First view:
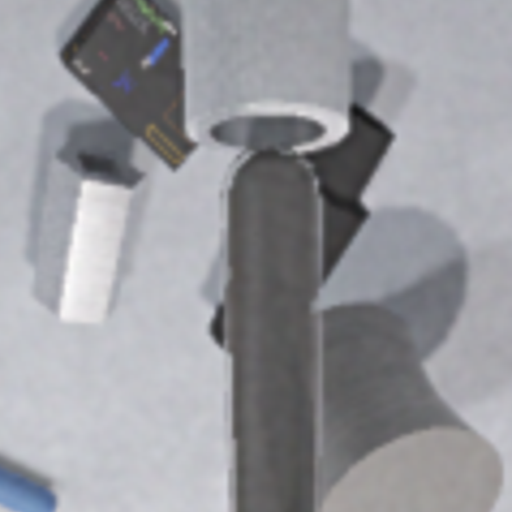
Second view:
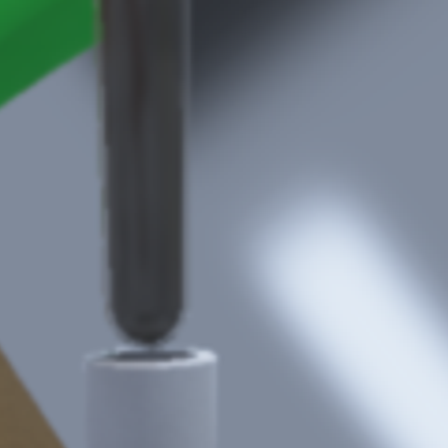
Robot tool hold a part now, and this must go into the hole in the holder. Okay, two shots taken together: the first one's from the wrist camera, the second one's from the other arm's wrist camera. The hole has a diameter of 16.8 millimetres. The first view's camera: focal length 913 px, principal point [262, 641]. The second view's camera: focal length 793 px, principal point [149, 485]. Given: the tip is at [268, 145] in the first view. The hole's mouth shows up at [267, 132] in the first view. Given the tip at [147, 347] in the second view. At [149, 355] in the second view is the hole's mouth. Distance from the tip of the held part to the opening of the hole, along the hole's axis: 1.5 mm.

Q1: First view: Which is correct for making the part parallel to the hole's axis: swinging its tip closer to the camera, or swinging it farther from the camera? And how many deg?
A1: 0 degrees
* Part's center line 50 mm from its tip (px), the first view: [274, 496]
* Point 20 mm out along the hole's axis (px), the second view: [147, 234]
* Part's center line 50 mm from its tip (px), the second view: [141, 20]
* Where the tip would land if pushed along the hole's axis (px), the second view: [147, 356]
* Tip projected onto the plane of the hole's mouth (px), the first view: [268, 133]
